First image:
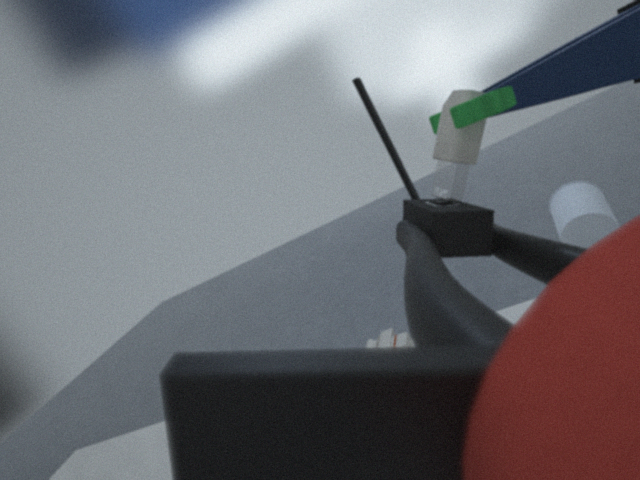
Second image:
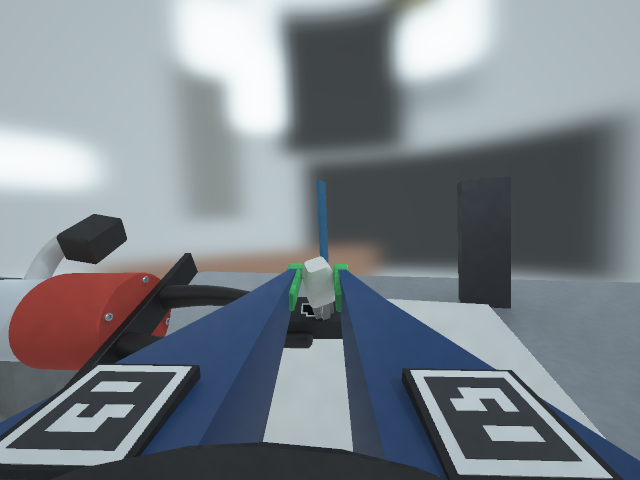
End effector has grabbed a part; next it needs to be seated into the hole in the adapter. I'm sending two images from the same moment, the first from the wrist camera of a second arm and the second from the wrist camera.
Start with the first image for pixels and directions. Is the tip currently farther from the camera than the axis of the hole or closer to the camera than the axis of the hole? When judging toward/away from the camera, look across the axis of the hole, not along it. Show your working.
The first image: tip at (445, 198), hole at (441, 203)
The second image: tip at (323, 312), hole at (312, 308)
Let g be the gap along the axis, d the offset away from the first image's camera, and s the offset to the right in the first image
s ≈ 1.8 mm
In the first image it looks 2.1 mm out along the axis: 0.99 g + 0.11 d = 2.1
In the second image it looks 6.7 mm across the axis (right is positive): 0.91 d - 0.41 s = 6.7
Solving: g = 1.2 mm, d = 8.2 mm
Answer: farther
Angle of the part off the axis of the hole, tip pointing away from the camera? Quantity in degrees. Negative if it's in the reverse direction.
1
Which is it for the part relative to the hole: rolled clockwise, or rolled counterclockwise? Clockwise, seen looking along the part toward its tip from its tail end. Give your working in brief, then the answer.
Across its tip, its midline runs from (437, 197) to (454, 199)
Matched to the hole, that would run from (435, 197) to (456, 199)
So it's rolled about 21° counterclockwise
Answer: counterclockwise
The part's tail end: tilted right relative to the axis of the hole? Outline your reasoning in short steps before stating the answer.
Tip at (445, 198)
30 mm back along its center line: (461, 123)
If it were straight, that would be at (448, 122)
The difference has a component of 13.5 px right
At about 2.67 px/mm, that's 13.5 / 2.67 = 5.1 mm
Its tail end leans asin(5.1 / 30) = 10° that way, so its tip points left
Answer: yes
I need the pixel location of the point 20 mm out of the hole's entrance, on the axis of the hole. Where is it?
(442, 151)
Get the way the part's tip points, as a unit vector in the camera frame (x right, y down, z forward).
[-0.13, 0.96, 0.26]
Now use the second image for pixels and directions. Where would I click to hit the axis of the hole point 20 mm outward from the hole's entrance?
(310, 283)
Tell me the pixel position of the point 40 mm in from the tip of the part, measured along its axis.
(316, 266)
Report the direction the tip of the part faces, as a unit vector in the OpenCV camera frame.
[0.10, 0.76, 0.64]
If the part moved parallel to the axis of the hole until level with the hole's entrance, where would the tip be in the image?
(323, 313)
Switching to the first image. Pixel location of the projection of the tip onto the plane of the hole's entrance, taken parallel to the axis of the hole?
(445, 201)
